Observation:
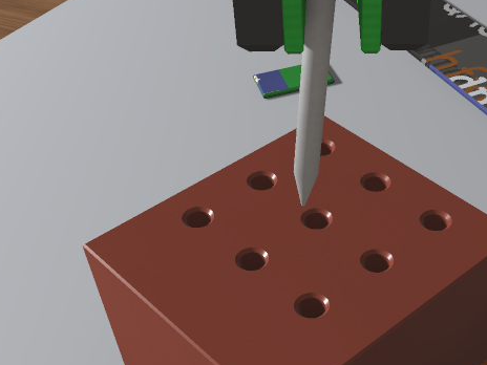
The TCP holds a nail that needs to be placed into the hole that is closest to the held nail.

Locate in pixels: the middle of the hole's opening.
[311, 305]

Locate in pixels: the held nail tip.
[303, 205]

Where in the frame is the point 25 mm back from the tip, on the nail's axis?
[319, 22]

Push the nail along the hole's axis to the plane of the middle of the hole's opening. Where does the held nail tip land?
[307, 291]

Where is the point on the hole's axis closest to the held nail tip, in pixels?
[308, 219]

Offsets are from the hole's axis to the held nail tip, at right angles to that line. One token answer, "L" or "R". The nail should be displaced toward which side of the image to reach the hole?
R

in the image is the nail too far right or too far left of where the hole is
too far left

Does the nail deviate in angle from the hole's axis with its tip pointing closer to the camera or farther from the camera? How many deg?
closer, 9°

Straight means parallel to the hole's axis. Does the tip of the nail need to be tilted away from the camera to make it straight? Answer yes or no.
yes

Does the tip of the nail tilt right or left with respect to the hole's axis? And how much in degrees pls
left, 7°

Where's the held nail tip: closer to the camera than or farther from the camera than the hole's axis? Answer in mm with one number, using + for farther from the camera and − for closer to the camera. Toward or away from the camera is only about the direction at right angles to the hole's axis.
3

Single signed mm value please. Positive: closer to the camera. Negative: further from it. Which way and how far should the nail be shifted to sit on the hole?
3
